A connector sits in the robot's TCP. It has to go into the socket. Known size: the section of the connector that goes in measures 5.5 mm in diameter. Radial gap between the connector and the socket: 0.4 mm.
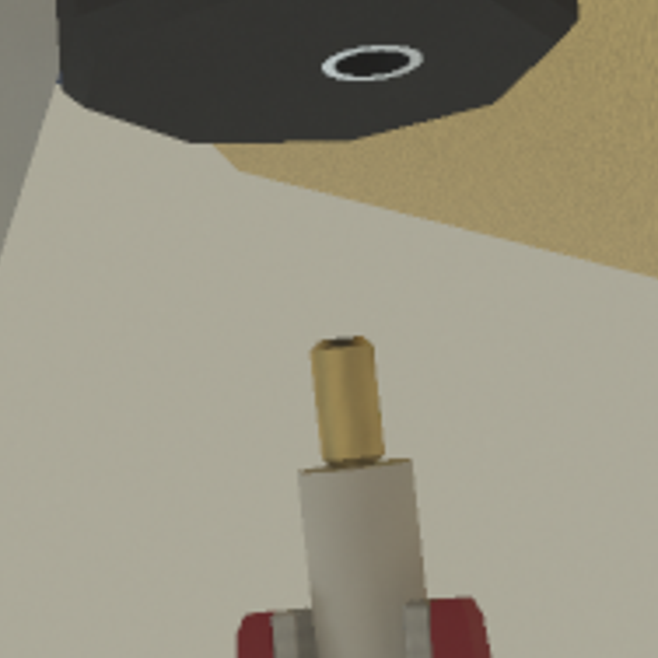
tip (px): (340, 338)
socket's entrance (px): (372, 62)
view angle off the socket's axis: 71°
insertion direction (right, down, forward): [-0.08, -0.99, 0.08]
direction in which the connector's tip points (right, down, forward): [-0.11, -0.99, -0.06]
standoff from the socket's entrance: 21 mm
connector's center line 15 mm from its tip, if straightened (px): (354, 513)
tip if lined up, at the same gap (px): (393, 316)
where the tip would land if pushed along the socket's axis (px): (321, 103)
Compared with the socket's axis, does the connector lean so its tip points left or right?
left
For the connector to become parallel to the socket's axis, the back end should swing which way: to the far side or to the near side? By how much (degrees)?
8° to the near side
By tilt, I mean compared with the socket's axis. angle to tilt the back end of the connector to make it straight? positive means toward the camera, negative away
+8°
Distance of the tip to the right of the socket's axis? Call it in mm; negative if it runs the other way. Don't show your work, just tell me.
-4
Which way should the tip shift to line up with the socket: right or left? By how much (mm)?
4 mm right
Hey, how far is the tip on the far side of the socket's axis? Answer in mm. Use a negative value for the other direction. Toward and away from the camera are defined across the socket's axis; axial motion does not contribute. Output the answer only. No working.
+9
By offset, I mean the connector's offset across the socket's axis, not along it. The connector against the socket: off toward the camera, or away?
away
